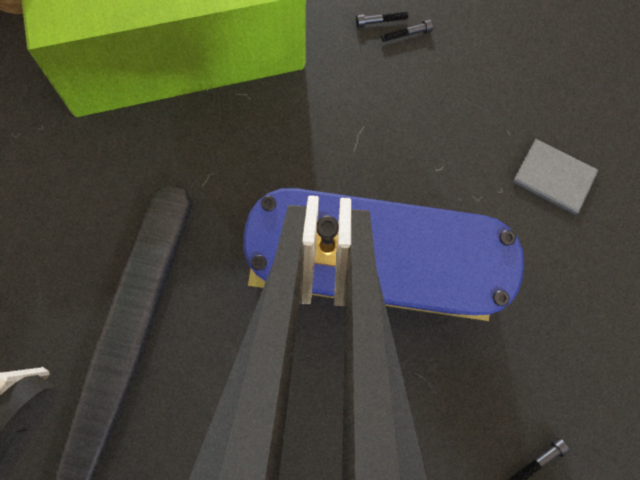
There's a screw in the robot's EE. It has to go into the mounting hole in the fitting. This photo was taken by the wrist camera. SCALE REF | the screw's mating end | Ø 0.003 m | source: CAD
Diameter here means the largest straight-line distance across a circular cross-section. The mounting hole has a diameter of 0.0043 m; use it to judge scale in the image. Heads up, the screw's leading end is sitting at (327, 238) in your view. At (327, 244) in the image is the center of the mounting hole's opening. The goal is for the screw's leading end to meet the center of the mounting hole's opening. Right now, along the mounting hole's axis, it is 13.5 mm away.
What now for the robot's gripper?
It's lined up and straight, so slide it straight in.
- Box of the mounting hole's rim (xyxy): [319, 236, 335, 253]
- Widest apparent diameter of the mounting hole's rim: 16 px
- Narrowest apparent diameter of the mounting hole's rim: 16 px
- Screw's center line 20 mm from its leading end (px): (327, 226)
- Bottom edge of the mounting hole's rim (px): (327, 253)
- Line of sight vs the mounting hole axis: 6.3 degrees
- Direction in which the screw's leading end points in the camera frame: [0.01, 0.13, 0.99]
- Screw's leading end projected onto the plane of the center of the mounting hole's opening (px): (326, 244)
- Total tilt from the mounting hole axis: 0.4 degrees
